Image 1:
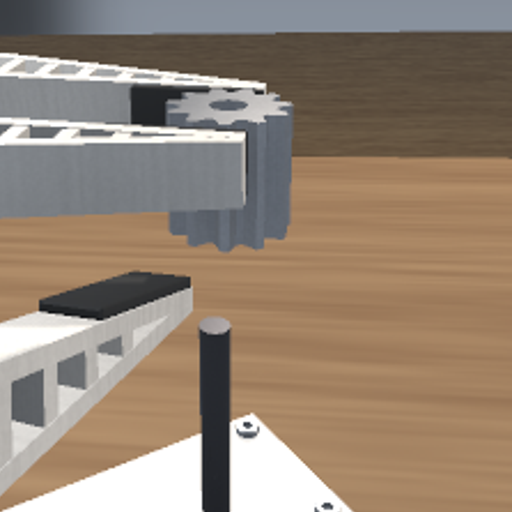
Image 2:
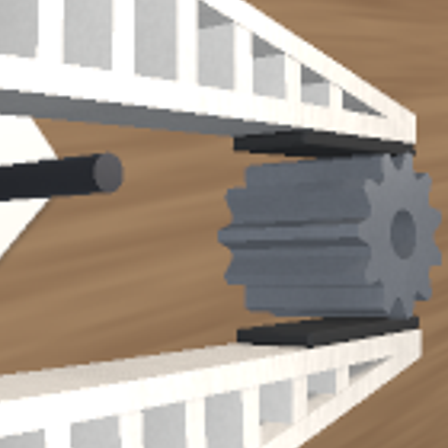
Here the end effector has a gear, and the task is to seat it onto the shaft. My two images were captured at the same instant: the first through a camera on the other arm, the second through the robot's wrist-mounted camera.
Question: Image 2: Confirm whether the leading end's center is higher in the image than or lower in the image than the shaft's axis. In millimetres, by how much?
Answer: 12 mm lower

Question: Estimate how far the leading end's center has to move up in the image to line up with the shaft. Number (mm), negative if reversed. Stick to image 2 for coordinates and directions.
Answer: 12
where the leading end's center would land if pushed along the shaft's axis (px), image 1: [228, 359]
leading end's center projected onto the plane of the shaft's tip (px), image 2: [131, 242]
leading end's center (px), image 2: [267, 239]
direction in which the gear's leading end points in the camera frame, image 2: [-0.84, 0.04, 0.54]
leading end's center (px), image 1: [228, 224]
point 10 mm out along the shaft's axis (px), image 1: [214, 283]

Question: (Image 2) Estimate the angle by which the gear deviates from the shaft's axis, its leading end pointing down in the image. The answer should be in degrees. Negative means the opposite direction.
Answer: 0
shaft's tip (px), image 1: [214, 325]
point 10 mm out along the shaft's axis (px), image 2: [151, 168]
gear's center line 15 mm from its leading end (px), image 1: [228, 149]

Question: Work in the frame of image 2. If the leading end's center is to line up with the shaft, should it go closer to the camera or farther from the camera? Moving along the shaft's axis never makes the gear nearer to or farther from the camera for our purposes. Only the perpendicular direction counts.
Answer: closer

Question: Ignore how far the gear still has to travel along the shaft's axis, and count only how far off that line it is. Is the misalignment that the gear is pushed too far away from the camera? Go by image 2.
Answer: Yes
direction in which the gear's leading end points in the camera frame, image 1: [0.03, 0.96, 0.29]
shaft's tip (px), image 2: [109, 172]
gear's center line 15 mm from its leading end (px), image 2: [352, 236]
